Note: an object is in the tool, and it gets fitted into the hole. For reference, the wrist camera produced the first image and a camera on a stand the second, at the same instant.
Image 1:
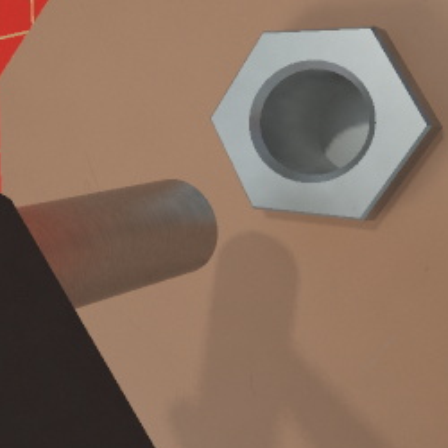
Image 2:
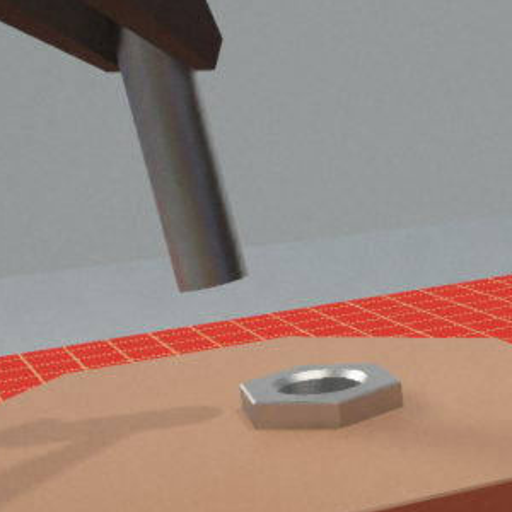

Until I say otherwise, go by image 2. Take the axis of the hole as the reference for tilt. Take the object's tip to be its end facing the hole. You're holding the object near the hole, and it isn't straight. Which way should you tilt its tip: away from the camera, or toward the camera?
away
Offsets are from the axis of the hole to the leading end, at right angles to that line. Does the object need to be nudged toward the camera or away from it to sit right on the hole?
Toward it
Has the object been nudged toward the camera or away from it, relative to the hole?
Away from it
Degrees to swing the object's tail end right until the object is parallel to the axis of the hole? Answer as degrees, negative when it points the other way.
8
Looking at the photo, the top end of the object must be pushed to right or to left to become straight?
right
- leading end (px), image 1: x=174, y=226
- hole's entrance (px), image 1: x=309, y=121
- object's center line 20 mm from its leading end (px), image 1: x=66, y=253
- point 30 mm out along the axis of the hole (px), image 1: x=194, y=106
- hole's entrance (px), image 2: x=319, y=381
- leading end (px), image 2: x=213, y=283
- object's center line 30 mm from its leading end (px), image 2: x=166, y=100
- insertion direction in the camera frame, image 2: [0.08, 0.96, 0.28]
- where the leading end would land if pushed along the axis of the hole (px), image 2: x=225, y=382
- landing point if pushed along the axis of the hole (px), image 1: x=238, y=221
